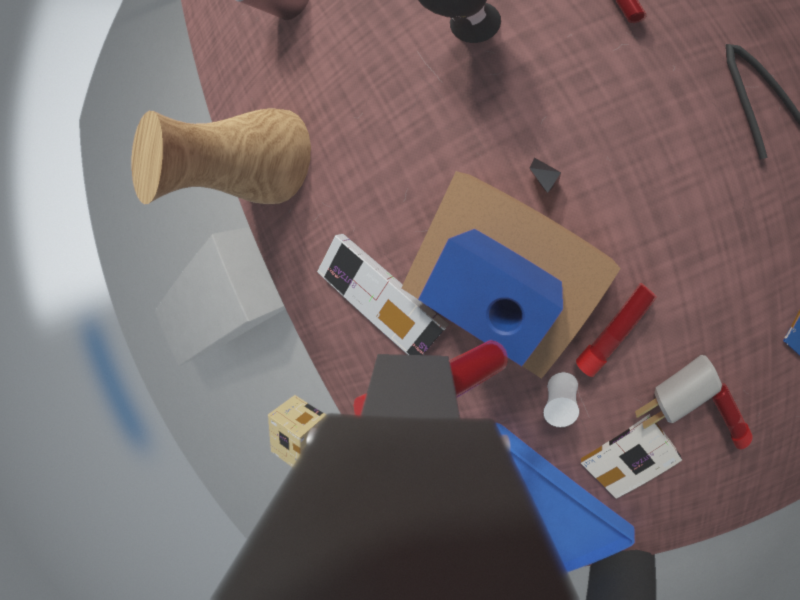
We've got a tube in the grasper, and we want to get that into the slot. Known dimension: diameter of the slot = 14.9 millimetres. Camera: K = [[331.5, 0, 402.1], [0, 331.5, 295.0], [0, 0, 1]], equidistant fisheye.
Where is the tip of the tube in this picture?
(495, 355)

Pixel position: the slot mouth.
(505, 316)

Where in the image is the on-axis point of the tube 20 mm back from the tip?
(465, 372)

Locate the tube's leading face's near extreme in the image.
(500, 343)

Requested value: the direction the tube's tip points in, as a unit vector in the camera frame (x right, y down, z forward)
[0.78, -0.21, 0.59]

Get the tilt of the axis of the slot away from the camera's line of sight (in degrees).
21.6°

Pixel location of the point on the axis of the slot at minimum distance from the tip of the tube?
(503, 320)

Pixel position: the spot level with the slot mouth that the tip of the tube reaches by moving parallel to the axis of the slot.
(497, 350)

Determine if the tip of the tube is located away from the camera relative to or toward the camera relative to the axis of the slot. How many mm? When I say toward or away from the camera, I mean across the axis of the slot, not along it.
Away, 15.9 mm

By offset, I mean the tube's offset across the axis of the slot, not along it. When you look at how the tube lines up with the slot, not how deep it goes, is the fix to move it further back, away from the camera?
No

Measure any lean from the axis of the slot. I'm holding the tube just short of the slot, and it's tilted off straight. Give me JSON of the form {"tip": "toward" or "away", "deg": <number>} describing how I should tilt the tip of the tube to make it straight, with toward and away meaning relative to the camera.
{"tip": "away", "deg": 8.7}

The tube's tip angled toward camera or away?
toward

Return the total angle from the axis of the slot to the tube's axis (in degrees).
25.4°
